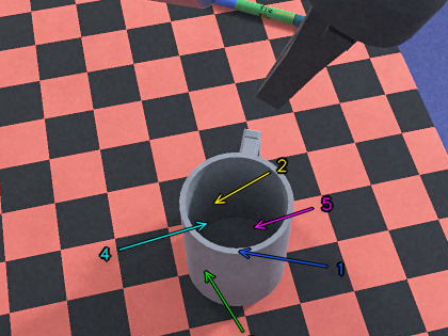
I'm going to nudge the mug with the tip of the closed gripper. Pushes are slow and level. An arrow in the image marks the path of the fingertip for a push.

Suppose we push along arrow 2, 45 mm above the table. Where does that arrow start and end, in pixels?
From [269, 172] to [215, 202]

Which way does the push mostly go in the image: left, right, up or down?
left

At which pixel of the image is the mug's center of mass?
[237, 227]

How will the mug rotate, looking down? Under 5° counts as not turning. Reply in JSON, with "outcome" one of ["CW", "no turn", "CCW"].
{"outcome": "CCW"}
